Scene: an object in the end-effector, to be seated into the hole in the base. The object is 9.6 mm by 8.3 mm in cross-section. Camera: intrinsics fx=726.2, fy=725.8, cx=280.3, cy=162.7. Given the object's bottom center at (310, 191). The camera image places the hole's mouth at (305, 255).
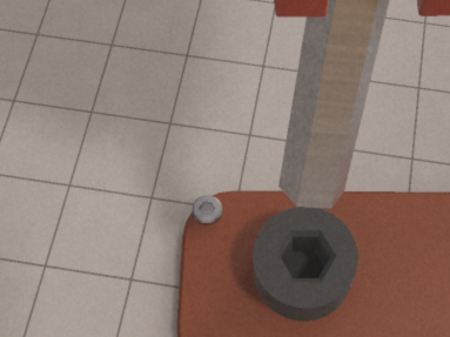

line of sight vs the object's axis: 52°
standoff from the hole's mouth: 45.2 mm
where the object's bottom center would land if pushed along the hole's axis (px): (301, 275)
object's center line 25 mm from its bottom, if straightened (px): (320, 108)
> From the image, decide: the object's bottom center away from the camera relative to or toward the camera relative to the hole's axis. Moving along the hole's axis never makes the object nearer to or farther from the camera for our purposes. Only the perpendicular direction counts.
toward
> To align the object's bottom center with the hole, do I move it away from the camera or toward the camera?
away
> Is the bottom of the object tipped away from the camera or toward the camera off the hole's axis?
toward
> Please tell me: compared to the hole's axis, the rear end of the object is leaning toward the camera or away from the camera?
away
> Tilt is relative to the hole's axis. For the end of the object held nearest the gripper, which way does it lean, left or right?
right
